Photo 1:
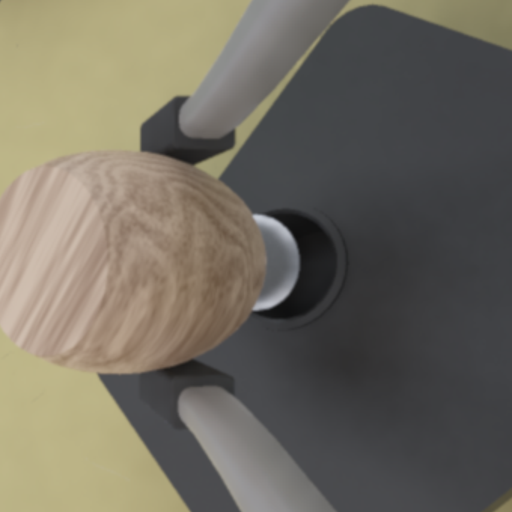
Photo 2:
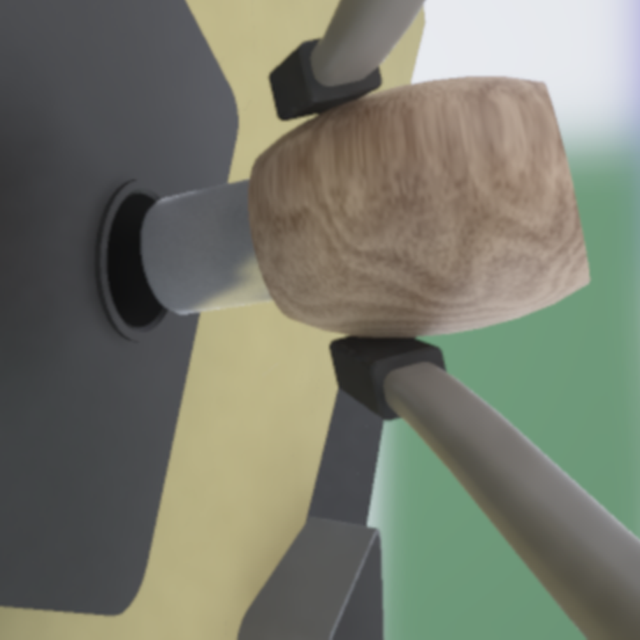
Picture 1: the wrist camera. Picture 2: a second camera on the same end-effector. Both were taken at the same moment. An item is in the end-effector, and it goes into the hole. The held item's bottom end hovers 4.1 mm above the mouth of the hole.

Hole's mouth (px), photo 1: (277, 265)
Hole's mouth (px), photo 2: (145, 259)
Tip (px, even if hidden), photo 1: (254, 262)
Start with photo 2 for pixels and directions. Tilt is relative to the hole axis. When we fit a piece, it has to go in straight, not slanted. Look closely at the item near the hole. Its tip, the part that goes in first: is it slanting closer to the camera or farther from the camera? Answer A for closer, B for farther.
B
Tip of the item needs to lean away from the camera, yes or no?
No
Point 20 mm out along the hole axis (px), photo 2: (229, 259)
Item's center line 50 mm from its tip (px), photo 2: (396, 213)
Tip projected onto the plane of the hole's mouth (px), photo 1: (261, 264)
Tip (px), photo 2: (171, 256)
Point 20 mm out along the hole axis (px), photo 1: (238, 252)
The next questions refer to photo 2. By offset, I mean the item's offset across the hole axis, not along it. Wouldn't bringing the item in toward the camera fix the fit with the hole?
Yes
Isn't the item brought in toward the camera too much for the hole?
No
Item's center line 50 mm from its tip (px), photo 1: (137, 261)
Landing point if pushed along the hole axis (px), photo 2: (155, 256)
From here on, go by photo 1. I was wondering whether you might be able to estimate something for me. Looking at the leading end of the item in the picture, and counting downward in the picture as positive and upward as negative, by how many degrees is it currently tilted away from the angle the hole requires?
-8.9°
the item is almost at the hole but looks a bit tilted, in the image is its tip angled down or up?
its tip is angled up.
